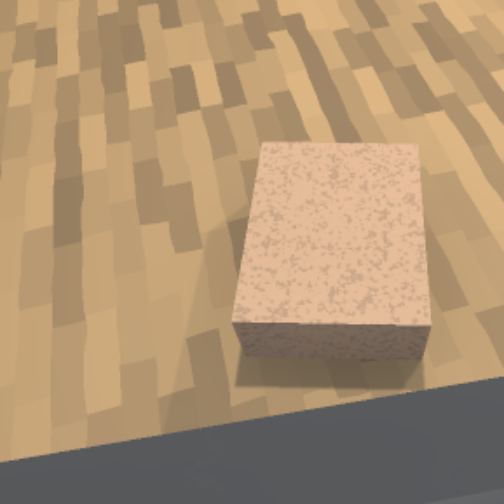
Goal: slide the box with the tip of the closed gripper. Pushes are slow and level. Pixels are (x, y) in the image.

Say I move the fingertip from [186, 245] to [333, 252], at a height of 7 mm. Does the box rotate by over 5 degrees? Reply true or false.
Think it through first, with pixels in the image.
In the image, it goes mostly right.
The center of mass is at [336, 243]. Projected to the push's height, it's at [337, 252].
The push's line passes through the center of mass.
Pushing right, through the center of mass, slides it with almost no turn.
Answer: false
